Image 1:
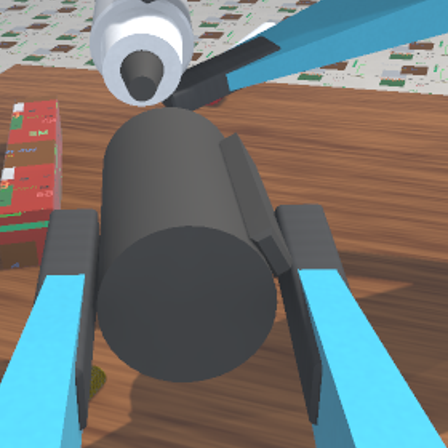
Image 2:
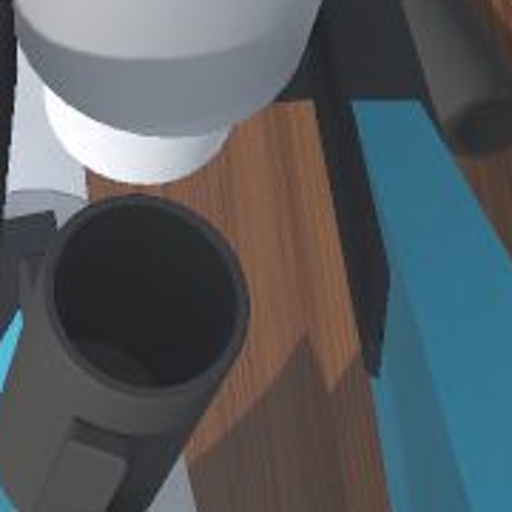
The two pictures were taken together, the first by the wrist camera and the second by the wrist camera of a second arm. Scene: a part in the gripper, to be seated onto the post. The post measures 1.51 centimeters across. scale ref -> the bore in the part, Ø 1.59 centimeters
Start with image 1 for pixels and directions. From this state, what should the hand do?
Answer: Swing the part's rear end 6° further from the camera, pivoting on its leading end. Move the part 3.4 mm to the left and 2.9 mm nearer to the camera. Then guide it straight on.
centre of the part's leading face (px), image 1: [167, 167]
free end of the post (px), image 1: [142, 89]
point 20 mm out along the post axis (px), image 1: [142, 147]
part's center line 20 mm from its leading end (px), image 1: [177, 237]
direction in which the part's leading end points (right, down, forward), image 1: [-0.05, -0.31, 0.95]
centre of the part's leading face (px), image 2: [146, 291]
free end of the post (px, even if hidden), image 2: [128, 145]
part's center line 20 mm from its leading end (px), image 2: [104, 385]
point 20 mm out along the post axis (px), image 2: [105, 256]
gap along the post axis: 20.6 mm
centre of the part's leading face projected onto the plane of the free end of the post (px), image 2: [176, 181]
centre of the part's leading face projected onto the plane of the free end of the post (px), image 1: [163, 104]
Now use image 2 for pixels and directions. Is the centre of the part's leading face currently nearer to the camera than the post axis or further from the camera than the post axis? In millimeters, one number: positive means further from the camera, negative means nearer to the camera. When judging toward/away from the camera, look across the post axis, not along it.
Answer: -1.7
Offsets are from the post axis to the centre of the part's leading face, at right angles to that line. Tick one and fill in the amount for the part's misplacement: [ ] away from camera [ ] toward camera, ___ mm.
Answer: Toward camera, 1.7 mm
